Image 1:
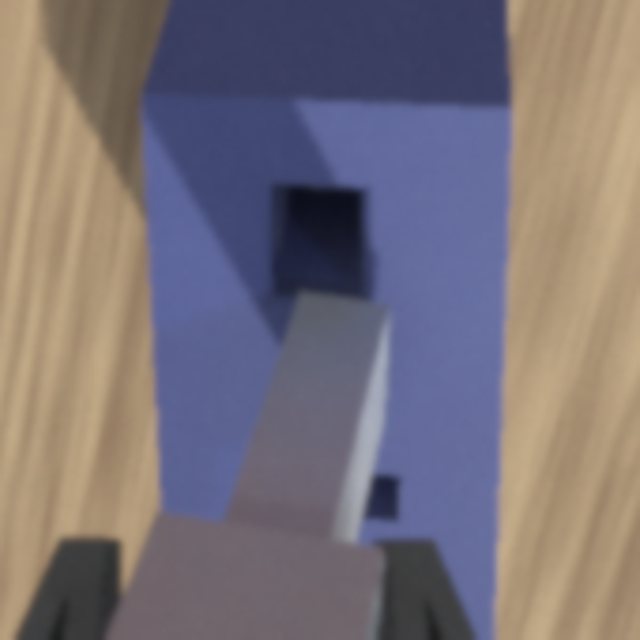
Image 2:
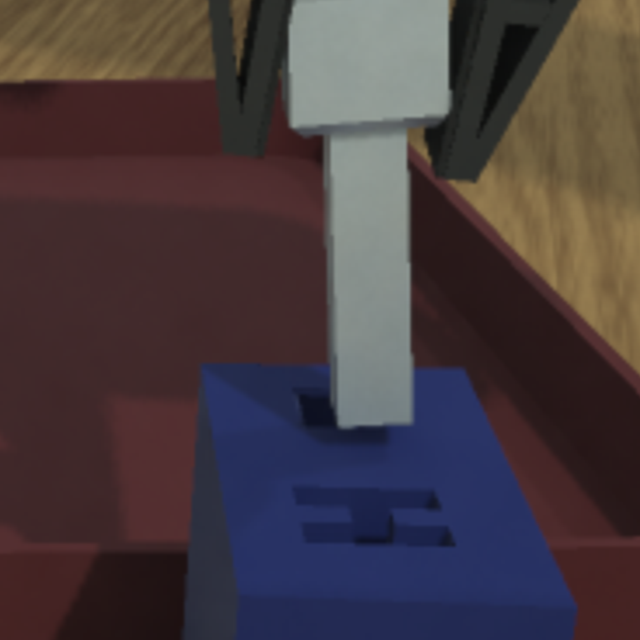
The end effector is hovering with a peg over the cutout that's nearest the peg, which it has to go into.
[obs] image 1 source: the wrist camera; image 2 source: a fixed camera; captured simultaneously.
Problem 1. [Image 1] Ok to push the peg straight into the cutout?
No. Tilt the peg's rear end 6.2 degrees right and 5.5 degrees farther from the camera, pivoting on its leading end. Shift the peg 2.7 mm left and 7.2 mm closer to the camera. Then slide it straight in.
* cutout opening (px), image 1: (317, 247)
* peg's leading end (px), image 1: (342, 354)
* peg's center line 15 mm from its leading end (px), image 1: (306, 484)
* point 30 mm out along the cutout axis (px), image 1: (278, 565)
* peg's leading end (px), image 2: (370, 414)
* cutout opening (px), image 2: (337, 407)
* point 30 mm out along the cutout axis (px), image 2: (366, 100)
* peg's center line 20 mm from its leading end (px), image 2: (365, 201)
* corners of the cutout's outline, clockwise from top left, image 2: (297, 389), (367, 391), (380, 426), (307, 424)
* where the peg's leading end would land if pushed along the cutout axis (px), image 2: (368, 436)
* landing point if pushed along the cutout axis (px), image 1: (344, 334)
